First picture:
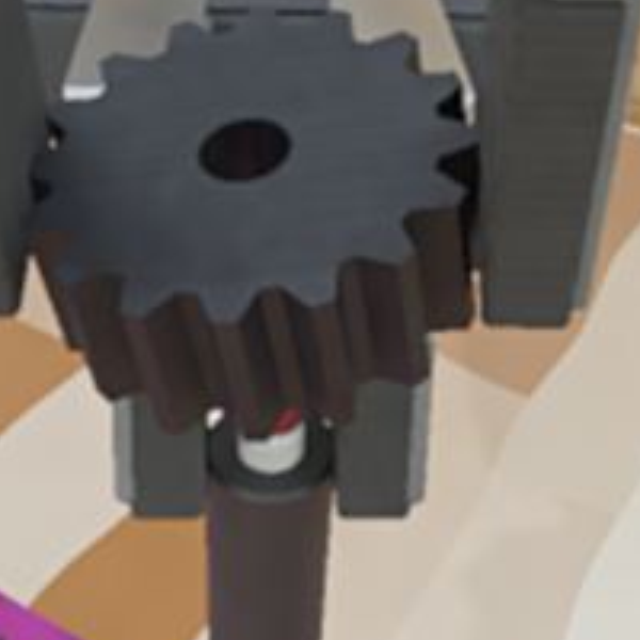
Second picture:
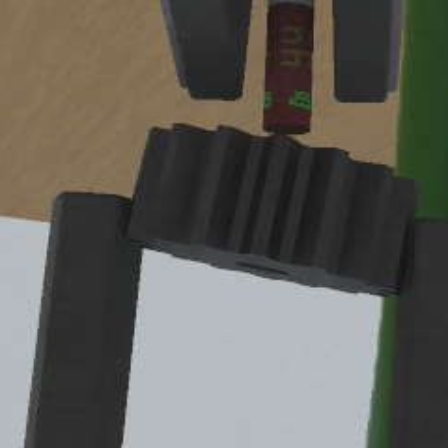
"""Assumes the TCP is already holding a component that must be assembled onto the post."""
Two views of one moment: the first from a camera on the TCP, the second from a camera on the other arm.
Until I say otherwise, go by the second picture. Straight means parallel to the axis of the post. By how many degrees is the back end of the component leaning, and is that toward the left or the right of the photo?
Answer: 10.0°, toward the left.
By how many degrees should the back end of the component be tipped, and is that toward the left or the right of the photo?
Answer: 10.0°, toward the right.
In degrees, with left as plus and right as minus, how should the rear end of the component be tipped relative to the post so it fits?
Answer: -10.0°
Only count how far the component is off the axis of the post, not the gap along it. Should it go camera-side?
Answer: Yes.
